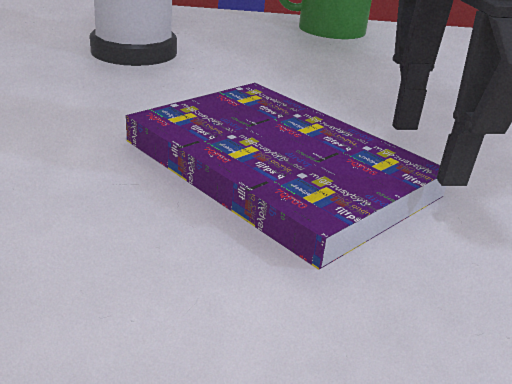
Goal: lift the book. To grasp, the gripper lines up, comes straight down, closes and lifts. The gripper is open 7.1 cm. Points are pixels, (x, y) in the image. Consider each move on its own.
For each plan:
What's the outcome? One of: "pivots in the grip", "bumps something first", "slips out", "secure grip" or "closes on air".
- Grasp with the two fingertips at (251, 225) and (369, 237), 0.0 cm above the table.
bumps something first
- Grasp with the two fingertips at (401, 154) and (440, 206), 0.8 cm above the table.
slips out
